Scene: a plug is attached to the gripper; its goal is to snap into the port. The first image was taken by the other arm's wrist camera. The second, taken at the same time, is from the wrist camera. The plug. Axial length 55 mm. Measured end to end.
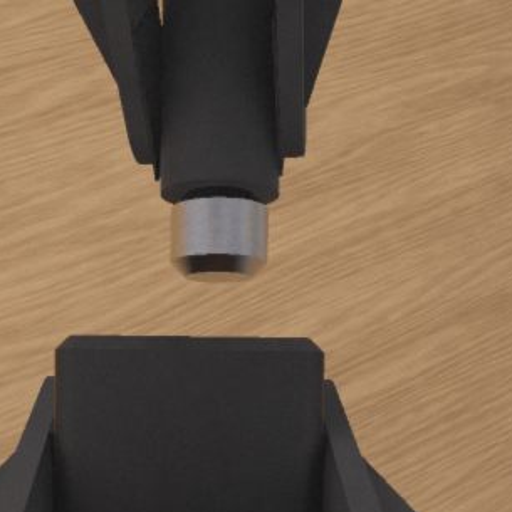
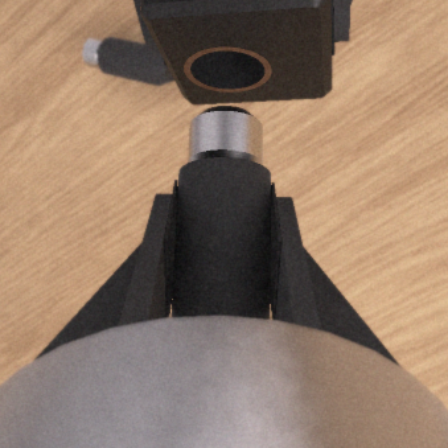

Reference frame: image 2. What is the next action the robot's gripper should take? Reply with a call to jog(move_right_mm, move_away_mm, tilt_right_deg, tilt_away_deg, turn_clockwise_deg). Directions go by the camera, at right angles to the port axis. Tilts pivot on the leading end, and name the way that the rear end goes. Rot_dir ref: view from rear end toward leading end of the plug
jog(0.0, -0.1, 0, 0, 0)
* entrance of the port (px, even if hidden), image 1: x=217, y=347
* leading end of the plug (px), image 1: x=218, y=277
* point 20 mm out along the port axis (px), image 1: x=219, y=230
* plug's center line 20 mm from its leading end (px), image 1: x=220, y=160
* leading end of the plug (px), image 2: x=226, y=117
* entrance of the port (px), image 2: x=227, y=71
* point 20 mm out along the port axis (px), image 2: x=225, y=149
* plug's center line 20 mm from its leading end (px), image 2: x=224, y=200
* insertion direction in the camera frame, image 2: [0.01, -0.95, 0.30]
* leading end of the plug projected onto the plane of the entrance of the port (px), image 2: x=227, y=71
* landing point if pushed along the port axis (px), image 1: x=217, y=347
